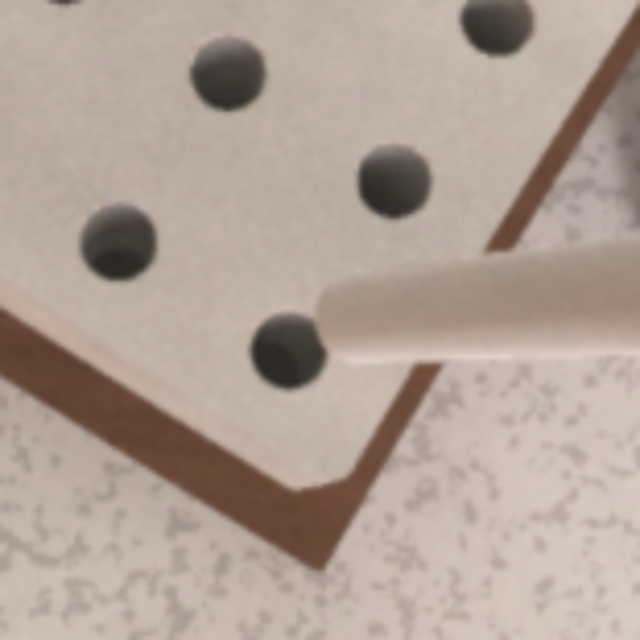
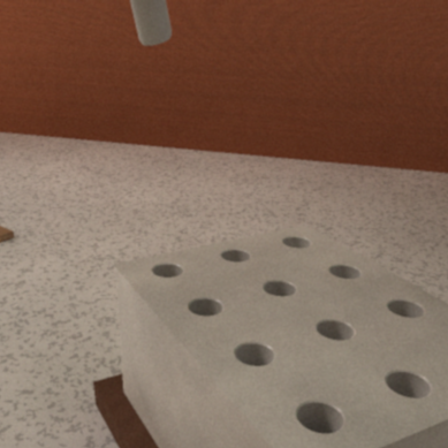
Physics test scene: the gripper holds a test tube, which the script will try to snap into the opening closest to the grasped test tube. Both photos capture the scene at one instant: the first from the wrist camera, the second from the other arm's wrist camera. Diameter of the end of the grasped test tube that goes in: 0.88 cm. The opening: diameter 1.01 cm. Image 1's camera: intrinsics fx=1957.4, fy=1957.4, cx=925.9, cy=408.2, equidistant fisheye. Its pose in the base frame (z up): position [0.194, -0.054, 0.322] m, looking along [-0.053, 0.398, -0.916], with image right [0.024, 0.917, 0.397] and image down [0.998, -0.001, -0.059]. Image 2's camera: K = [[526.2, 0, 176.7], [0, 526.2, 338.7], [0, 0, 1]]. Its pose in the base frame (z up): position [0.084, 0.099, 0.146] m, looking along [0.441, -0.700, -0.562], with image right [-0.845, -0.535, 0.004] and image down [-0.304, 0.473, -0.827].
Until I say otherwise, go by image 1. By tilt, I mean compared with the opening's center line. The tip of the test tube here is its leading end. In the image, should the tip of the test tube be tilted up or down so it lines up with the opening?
down

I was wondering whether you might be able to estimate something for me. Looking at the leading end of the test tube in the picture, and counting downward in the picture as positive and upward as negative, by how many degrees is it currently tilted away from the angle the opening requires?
-3°

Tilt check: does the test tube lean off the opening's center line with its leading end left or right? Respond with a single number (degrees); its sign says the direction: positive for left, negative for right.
17

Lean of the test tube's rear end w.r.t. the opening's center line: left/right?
right

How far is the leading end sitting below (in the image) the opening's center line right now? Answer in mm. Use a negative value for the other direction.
2.7
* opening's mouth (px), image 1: (288, 350)
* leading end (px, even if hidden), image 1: (352, 317)
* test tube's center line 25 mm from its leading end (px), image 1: (468, 308)
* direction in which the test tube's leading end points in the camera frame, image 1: [-0.64, -0.01, 0.77]
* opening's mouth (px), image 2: (167, 269)
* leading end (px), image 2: (156, 39)
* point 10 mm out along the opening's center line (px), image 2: (167, 241)
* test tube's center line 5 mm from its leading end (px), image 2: (151, 18)
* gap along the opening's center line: 66.8 mm
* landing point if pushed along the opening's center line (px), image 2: (159, 268)
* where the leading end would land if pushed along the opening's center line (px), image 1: (293, 371)

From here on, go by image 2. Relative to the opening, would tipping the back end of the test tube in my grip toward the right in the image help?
Yes

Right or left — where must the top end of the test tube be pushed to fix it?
It must be pushed to the right.
